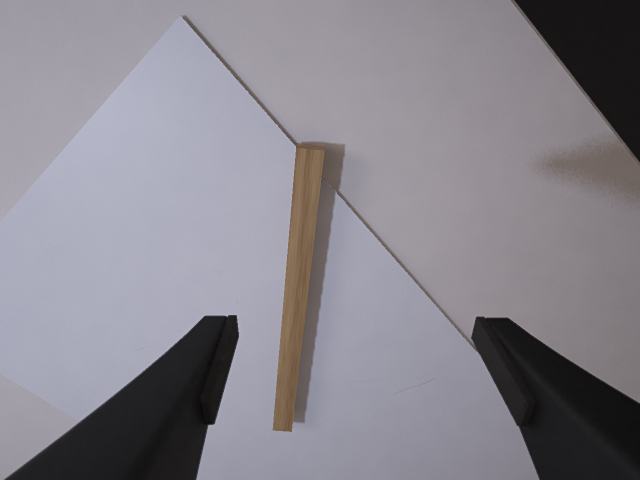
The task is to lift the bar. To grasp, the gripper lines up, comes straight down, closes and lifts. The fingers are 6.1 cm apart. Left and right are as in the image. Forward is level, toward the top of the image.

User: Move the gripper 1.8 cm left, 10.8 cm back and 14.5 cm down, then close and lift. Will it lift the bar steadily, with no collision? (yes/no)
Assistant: yes

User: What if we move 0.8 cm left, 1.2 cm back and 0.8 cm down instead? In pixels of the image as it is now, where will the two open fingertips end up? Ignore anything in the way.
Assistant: (221, 339) and (429, 341)

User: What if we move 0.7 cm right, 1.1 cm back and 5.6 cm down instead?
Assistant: (285, 257) and (436, 258)

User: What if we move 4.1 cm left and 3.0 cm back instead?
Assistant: (108, 407) and (314, 408)
